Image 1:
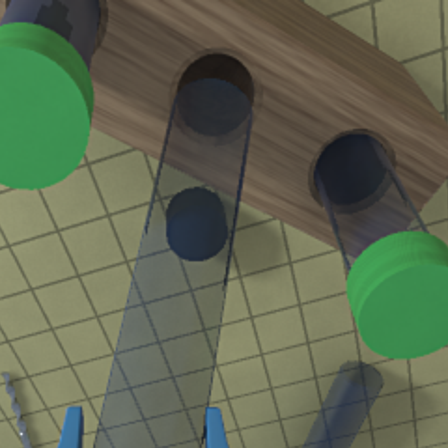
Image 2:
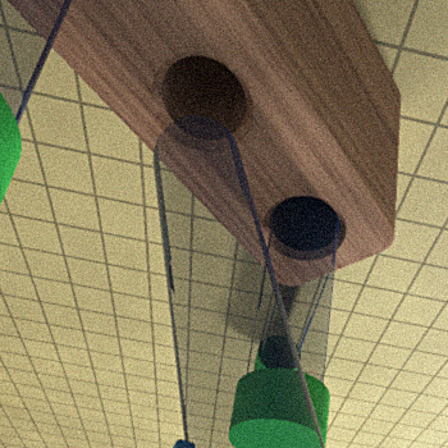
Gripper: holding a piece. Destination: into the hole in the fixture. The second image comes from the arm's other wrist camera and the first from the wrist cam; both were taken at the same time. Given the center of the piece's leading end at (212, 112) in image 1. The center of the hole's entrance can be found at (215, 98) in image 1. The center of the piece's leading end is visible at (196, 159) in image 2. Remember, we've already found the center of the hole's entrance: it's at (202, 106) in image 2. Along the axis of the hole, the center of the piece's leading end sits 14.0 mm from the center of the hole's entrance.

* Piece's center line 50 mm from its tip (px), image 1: (180, 282)
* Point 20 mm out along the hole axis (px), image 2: (186, 169)
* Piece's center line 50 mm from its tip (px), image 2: (226, 309)
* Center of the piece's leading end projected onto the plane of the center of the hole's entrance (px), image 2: (207, 116)
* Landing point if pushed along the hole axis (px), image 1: (209, 91)

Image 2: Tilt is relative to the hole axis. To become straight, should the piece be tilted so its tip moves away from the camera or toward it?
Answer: It should be tilted so its tip moves toward the camera.

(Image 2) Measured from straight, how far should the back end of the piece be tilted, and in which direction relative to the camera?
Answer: 17°, away from the camera

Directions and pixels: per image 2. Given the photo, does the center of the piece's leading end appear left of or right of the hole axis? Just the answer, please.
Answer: Right

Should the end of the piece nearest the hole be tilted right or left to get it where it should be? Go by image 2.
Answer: right

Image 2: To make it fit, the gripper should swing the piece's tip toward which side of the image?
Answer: Right

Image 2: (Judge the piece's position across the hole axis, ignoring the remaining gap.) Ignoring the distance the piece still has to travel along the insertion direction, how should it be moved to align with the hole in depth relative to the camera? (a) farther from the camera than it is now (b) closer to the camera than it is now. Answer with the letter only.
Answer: b

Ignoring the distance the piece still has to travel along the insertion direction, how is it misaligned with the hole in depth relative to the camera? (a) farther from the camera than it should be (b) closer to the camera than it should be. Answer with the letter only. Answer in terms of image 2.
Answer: a
